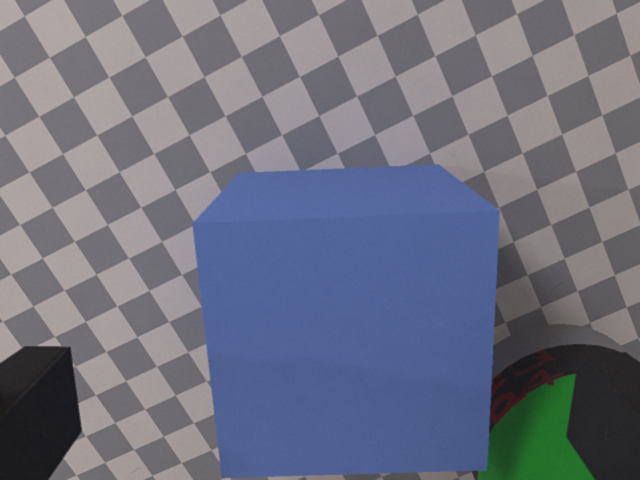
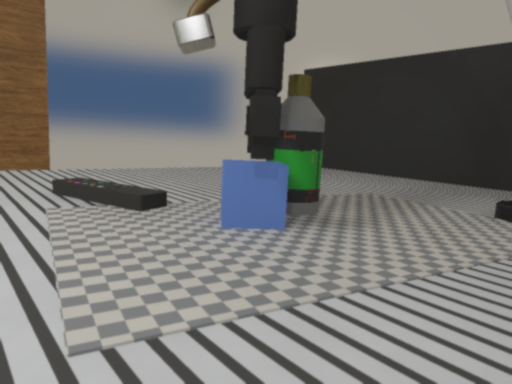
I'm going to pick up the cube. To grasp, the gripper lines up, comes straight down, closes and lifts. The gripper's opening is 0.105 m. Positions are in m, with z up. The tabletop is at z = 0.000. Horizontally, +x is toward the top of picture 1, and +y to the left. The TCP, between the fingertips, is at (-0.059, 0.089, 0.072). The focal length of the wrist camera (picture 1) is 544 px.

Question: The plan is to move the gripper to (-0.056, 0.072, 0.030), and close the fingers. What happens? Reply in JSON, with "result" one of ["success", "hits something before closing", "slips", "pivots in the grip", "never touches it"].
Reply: {"result": "success"}
